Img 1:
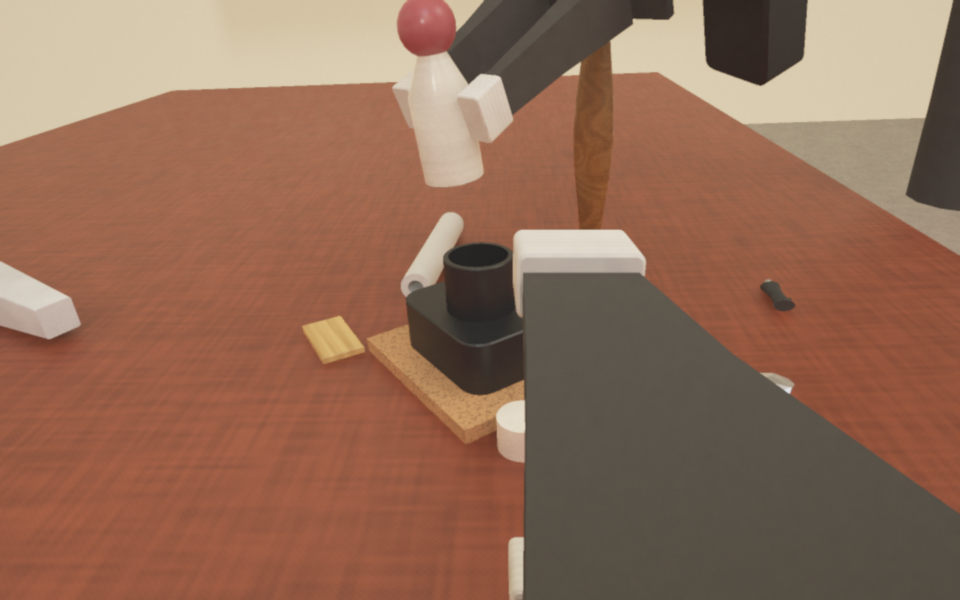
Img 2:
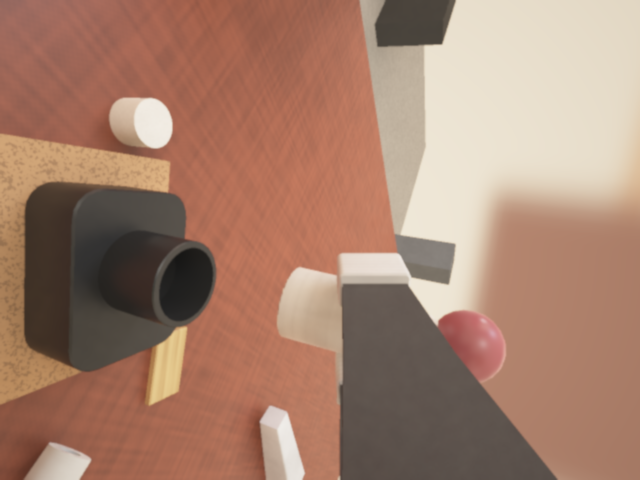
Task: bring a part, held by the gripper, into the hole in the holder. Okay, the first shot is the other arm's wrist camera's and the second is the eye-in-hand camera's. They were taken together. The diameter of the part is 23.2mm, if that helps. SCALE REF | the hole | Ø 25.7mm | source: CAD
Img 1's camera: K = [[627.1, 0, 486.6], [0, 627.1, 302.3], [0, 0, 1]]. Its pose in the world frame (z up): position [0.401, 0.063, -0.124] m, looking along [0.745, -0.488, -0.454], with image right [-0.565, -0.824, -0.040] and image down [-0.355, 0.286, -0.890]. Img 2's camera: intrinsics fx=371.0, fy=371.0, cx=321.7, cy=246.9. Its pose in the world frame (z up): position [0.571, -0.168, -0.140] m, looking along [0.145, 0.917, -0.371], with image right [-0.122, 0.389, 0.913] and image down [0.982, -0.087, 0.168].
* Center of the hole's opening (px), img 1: (478, 255)
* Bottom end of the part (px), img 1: (454, 177)
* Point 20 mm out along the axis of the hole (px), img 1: (476, 209)
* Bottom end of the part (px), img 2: (291, 301)
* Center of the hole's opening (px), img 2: (188, 284)
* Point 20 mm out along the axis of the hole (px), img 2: (236, 297)
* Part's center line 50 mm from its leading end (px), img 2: (447, 341)
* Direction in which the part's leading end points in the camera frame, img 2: [-0.95, -0.20, 0.26]
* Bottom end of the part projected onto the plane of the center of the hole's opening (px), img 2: (206, 280)
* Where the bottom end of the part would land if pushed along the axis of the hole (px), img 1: (460, 260)
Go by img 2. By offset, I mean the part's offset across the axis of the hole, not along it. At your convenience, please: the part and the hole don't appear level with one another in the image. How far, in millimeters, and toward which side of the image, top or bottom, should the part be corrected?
Toward the bottom, 3.0 mm
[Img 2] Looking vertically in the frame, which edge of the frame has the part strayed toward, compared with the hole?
The top edge
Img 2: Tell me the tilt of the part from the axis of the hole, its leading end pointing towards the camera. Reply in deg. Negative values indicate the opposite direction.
7
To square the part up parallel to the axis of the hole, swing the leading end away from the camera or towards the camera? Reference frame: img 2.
Away
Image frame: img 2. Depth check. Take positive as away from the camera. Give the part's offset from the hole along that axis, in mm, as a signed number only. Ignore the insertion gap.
+8.6
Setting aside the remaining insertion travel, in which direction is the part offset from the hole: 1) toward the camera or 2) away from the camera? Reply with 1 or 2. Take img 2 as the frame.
2
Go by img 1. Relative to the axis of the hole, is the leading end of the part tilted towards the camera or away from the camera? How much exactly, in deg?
Away, 1 degree
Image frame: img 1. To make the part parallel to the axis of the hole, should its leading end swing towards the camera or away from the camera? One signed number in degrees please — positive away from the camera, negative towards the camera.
-1
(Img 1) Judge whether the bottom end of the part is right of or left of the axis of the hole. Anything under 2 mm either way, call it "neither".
Left
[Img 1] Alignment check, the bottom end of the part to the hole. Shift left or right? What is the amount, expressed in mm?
Right, 7.8 mm
